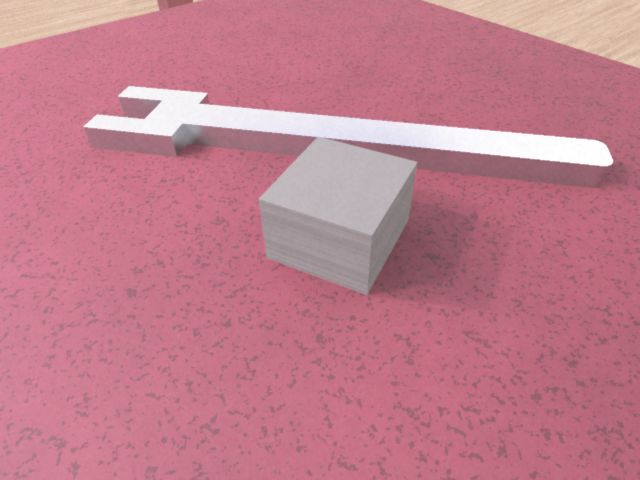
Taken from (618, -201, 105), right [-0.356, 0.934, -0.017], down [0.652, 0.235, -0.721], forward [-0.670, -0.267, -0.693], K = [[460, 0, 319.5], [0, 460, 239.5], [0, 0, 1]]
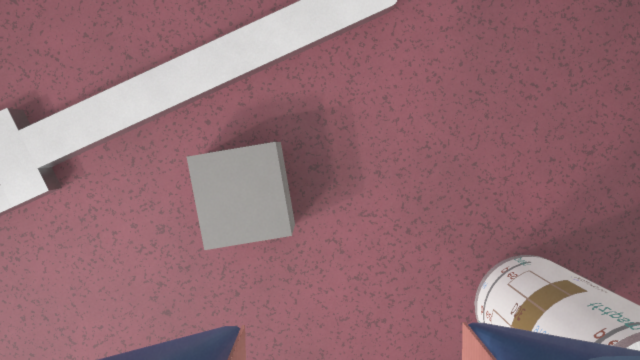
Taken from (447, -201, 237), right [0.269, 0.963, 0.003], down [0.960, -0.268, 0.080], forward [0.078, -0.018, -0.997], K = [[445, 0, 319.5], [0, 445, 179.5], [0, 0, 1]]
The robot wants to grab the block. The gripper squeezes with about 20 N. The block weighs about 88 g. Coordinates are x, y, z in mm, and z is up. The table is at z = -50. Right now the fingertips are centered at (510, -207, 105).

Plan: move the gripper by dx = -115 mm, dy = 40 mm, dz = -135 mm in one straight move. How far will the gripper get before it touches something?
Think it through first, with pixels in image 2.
Path of the gripper's tip: (354, 349) to (350, 43)
Height above the table: 155 mm to 21 mm
Nothing is in the way.
Answer: All the way

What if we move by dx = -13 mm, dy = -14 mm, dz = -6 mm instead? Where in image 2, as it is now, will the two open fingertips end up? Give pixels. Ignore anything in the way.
(194, 316) and (402, 313)
